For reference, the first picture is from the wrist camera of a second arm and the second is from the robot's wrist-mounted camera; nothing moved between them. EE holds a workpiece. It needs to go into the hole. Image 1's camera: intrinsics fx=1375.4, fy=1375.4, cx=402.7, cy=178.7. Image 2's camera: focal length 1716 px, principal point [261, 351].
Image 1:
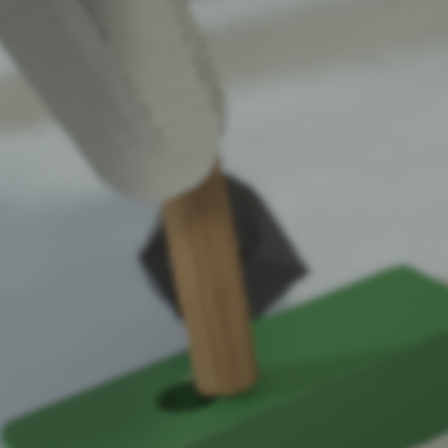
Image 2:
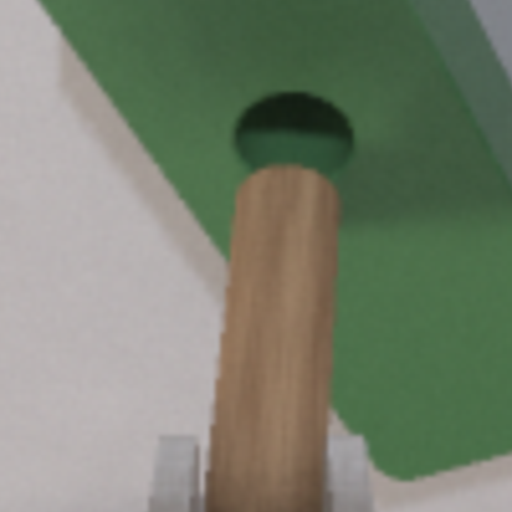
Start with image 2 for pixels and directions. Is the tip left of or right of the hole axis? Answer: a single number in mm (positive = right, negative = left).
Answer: -0.1

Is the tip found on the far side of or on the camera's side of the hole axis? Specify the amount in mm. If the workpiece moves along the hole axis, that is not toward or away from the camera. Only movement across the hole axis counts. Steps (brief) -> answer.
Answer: Image 2: tip at [288, 204], hole at [294, 142]
Image 1: tip at [228, 379], hole at [191, 393]
Let g be the gap along the axis, d the offset away from image 2's camera, and s the offset to the right in image 2
s ≈ -0.1 mm
In image 2 it looks 6.1 mm out along the axis: 0.64 g + 0.77 d = 6.1
In image 1 it looks 0.8 mm out along the axis: 0.89 g - 0.11 d + 0.44 s = 0.8
Solving: g = 1.7 mm, d = 6.5 mm
Answer: far side, 6.5 mm
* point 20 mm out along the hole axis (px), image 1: [164, 285]
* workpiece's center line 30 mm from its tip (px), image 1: [196, 211]
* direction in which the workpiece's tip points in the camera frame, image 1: [0.12, 0.93, 0.35]
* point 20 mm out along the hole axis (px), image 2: [282, 285]
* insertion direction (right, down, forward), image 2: [0.06, -0.72, 0.69]
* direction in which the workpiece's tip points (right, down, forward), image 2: [0.07, -0.75, 0.66]
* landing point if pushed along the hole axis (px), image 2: [288, 192]
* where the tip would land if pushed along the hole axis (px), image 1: [230, 388]
